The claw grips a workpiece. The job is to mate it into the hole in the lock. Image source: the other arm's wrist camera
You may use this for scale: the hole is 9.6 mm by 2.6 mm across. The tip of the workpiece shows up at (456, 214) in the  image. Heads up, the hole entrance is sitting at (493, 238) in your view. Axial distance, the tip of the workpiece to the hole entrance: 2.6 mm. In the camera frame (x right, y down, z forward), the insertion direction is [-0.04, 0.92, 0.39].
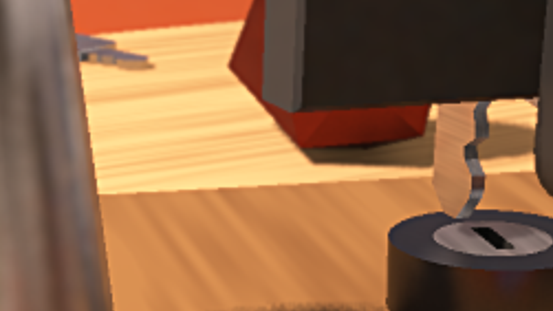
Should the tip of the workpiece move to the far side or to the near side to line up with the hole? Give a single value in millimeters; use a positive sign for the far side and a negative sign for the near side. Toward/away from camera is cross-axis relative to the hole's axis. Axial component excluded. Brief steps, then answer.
Leading end at (456, 214), hole at (493, 238)
Gap along the axis ≈ 2.6 mm
Pushed straight in, it lands at (455, 235)
Its miss has a component of 1.6 px to the far side
Scale that way ≈ 2.29 px/mm
Offset = 1.6 / 2.29 = 0.7 mm
So: -0.7
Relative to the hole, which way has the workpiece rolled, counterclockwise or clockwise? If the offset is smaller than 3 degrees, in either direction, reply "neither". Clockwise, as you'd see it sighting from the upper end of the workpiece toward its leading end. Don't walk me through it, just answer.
counterclockwise
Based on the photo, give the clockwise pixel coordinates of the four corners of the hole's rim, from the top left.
(469, 228), (489, 227), (517, 248), (497, 250)
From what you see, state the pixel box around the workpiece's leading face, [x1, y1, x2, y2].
[443, 211, 468, 218]
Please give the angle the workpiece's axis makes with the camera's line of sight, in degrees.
75
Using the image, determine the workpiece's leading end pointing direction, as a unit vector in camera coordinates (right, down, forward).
[-0.07, 0.92, 0.38]
